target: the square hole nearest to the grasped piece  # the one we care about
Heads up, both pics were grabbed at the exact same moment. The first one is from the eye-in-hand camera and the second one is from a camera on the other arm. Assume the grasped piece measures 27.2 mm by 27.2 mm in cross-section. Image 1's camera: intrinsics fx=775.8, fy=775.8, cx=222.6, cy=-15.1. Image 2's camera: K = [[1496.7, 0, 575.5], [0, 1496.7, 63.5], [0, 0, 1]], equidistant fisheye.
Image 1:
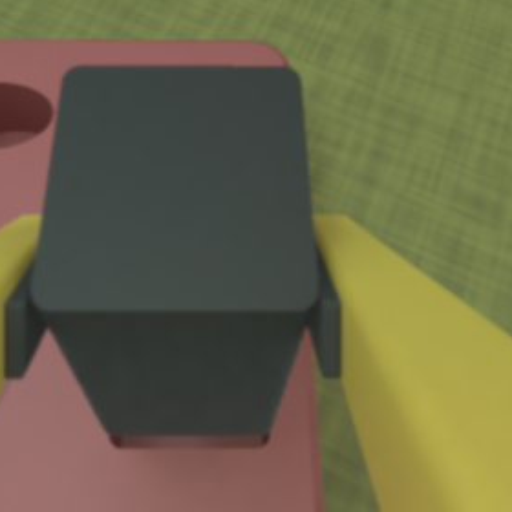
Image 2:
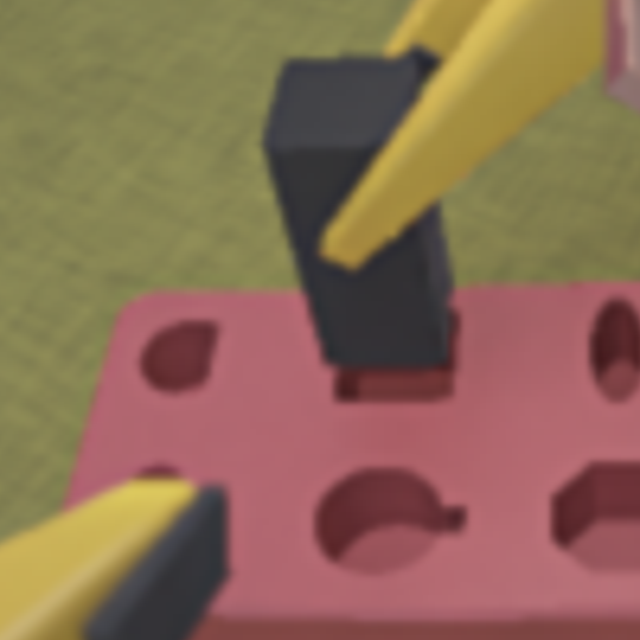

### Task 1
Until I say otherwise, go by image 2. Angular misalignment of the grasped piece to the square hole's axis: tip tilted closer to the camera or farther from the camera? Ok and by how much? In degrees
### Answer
0°
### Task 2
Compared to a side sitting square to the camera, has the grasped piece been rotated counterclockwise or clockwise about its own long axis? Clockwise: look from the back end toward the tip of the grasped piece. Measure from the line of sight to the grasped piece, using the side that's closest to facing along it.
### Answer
clockwise
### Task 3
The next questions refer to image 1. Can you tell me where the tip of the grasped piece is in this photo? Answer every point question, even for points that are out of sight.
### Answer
(189, 342)
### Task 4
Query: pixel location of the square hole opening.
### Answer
(191, 360)
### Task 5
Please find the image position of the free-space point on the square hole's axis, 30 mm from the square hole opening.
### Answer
(187, 310)
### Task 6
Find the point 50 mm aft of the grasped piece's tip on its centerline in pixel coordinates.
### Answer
(181, 224)
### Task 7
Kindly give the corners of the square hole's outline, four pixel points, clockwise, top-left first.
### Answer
(120, 282), (264, 281), (271, 448), (107, 449)
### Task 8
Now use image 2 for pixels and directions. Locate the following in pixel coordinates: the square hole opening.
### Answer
(397, 354)
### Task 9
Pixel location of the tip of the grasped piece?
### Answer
(389, 320)
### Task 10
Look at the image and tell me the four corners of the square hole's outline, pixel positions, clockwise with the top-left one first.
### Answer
(344, 310), (461, 307), (453, 401), (330, 402)
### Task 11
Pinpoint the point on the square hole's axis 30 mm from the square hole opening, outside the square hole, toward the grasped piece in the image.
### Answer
(376, 262)
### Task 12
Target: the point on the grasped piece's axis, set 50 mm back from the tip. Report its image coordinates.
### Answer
(350, 150)
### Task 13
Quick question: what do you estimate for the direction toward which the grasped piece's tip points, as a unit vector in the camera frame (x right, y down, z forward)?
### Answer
[0.07, 0.78, 0.62]
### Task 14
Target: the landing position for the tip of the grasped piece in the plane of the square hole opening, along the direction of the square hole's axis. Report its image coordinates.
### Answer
(397, 354)
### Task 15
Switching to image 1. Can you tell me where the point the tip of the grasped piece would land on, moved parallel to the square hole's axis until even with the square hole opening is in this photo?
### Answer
(190, 360)
